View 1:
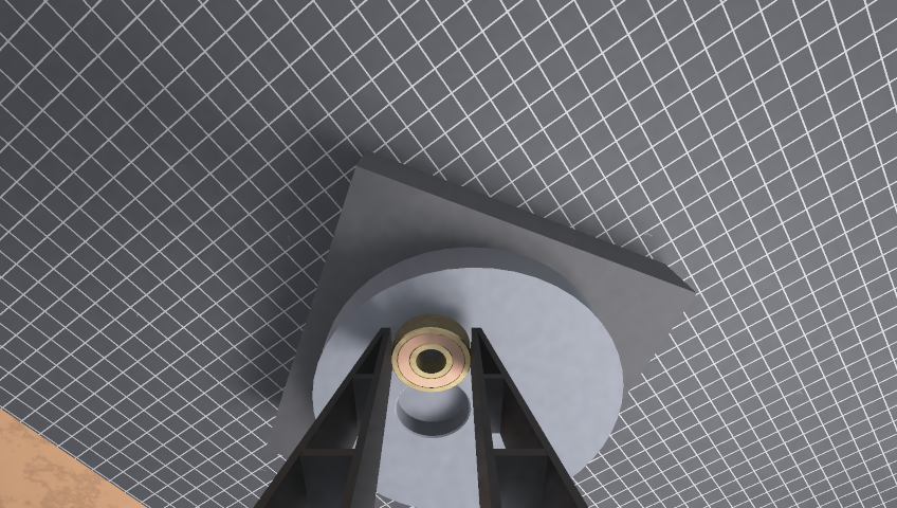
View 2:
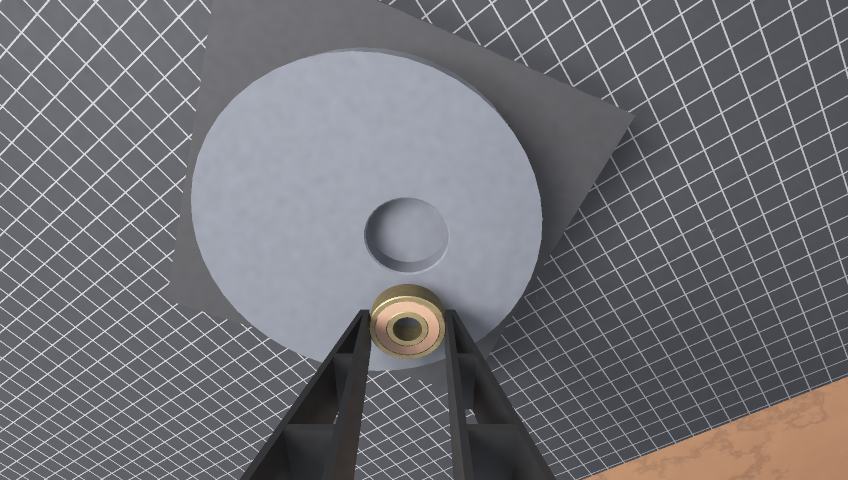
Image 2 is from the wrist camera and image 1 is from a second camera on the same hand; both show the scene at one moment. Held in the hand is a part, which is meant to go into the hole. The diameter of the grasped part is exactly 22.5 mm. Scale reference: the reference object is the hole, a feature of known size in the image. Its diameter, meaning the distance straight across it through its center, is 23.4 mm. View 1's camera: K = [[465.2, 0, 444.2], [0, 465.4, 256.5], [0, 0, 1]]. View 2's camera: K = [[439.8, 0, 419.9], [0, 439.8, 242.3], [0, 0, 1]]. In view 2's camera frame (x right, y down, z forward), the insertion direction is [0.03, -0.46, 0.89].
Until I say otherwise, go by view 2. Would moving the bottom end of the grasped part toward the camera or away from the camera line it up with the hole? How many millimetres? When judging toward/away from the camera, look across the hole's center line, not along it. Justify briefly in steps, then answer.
View 2: leading end at (407, 315), hole at (406, 237)
View 1: leading end at (431, 346), hole at (432, 409)
Let g be the gap along the axis, d the offset away from view 2's camera, and s the offset to the right in view 2
s ≈ 2.6 mm
In view 2 it looks 23.5 mm out along the axis: 0.45 g + 0.89 d - 0.02 s = 23.5
In view 1 it looks -17.4 mm out along the axis: 0.67 g - 0.74 d - 0.07 s = -17.4
Solving: g = 2.3 mm, d = 25.3 mm
Answer: toward, 25.3 mm
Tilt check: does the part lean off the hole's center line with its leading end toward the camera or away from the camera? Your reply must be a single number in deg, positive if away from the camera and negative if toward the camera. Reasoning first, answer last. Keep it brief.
If it were straight, the part would be seen about 37° from end-on
It's seen about 35° from end-on
Its tail end leans 37 - 35 = 2° toward the camera, so its leading end points away from the camera
Answer: 2
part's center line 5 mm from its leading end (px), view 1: (431, 357)
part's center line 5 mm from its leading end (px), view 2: (407, 325)
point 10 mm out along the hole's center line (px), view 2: (404, 254)
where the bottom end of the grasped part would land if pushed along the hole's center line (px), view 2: (408, 311)
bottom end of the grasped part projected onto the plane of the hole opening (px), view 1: (431, 342)
